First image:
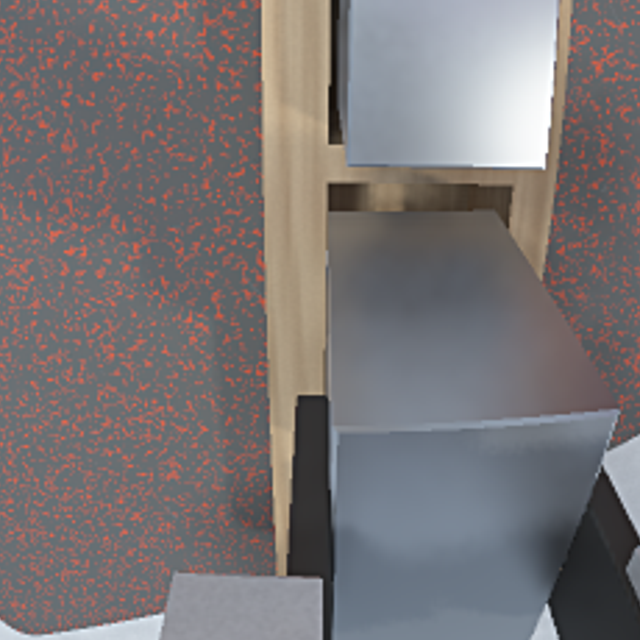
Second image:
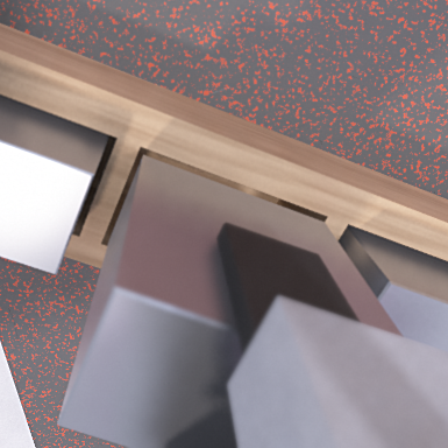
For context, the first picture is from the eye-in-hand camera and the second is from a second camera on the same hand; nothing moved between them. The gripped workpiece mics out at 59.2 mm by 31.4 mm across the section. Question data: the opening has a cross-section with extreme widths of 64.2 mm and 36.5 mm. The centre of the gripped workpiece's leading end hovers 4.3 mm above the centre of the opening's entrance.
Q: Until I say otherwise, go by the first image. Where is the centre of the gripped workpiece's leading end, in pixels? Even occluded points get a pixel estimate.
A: (403, 343)
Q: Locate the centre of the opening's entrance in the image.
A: (411, 329)
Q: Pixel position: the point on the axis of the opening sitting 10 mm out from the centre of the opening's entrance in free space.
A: (418, 354)
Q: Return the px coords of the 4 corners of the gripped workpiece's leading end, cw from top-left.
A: (330, 212), (491, 212), (460, 444), (329, 448)
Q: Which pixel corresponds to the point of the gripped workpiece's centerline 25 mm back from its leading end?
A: (419, 422)
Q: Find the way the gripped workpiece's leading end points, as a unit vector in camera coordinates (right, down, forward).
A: [0.00, -0.34, 0.94]
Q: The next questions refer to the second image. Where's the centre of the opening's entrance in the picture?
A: (213, 230)
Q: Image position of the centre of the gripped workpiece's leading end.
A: (214, 231)
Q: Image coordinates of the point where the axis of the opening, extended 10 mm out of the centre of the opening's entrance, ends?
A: (217, 248)
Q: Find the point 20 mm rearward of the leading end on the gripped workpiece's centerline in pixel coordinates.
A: (221, 271)
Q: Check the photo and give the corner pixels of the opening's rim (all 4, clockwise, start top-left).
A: (140, 146), (328, 216), (276, 303), (100, 244)
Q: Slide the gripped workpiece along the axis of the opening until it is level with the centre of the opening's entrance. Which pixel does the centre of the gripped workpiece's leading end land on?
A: (213, 224)
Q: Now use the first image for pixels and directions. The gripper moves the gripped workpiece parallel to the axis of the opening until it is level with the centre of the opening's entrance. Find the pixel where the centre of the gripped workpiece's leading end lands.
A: (401, 333)
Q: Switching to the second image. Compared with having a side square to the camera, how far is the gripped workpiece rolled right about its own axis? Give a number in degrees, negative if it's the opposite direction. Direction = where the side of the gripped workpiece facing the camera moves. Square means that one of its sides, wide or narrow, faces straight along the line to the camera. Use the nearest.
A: +31.9
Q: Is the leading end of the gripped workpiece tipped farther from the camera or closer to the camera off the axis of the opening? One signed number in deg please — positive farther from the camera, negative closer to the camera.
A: +1.1
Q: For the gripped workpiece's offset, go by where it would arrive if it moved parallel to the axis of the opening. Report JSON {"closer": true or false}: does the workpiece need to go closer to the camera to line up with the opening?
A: {"closer": false}
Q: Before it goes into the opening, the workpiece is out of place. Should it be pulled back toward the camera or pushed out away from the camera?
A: Pushed out
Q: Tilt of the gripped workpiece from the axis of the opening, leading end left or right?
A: right
